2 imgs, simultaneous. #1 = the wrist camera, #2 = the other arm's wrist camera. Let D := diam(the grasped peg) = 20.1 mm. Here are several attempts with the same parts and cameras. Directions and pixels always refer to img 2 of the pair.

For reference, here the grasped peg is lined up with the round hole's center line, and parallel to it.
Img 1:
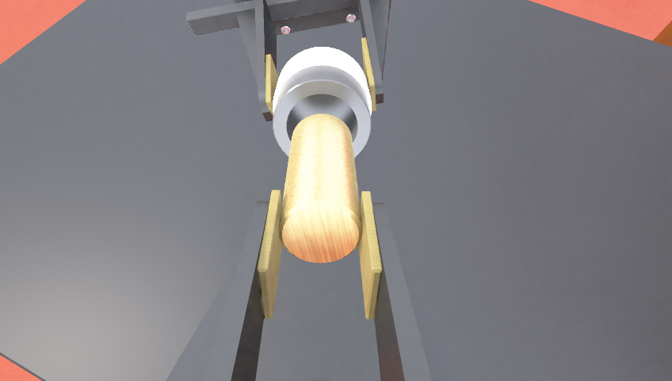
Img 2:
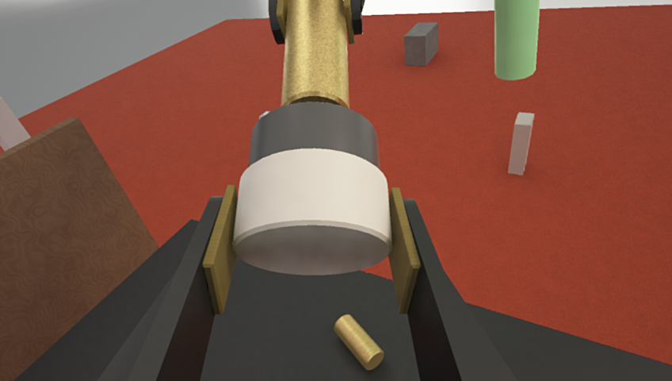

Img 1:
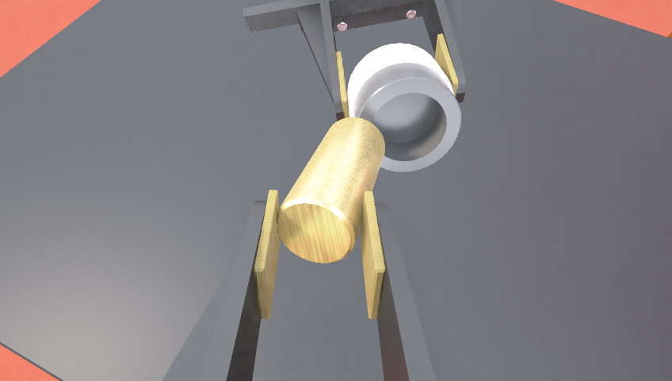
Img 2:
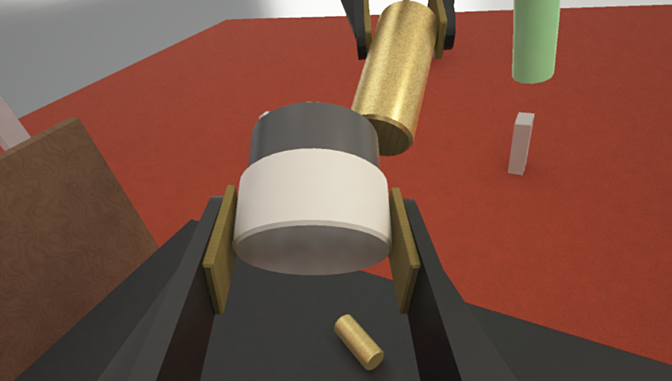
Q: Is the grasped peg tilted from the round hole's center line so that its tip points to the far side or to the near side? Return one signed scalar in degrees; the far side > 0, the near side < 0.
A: 2
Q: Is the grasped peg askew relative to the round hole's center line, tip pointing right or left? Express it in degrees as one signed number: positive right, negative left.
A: -16
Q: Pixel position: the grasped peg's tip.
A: [377, 138]

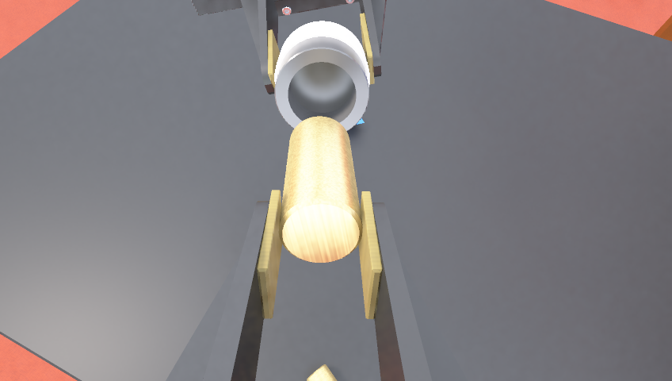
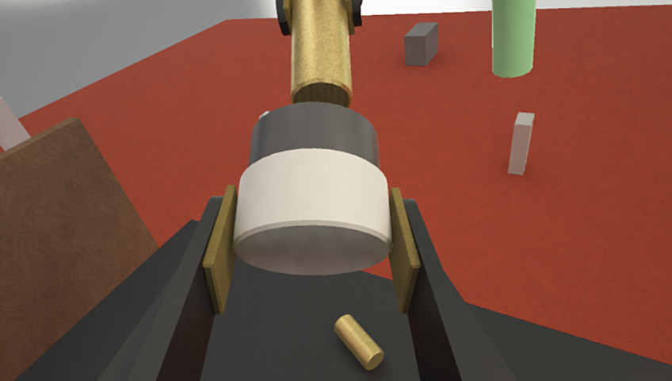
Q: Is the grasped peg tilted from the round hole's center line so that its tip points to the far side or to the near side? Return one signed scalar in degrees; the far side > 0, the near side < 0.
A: 1
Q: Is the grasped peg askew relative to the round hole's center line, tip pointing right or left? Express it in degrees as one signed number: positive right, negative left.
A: 1
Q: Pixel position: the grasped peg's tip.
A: [321, 101]

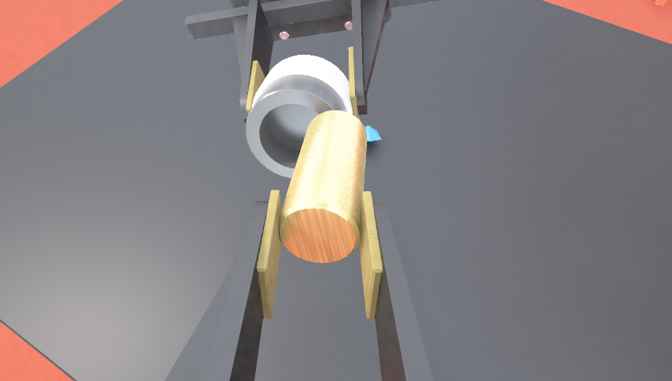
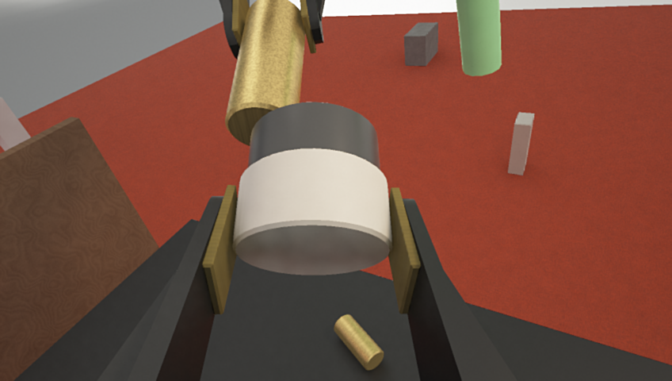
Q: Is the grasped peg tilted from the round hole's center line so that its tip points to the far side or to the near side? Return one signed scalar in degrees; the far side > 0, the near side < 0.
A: -2
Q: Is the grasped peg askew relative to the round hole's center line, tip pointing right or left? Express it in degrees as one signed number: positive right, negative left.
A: -2
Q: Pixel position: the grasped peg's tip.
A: [261, 129]
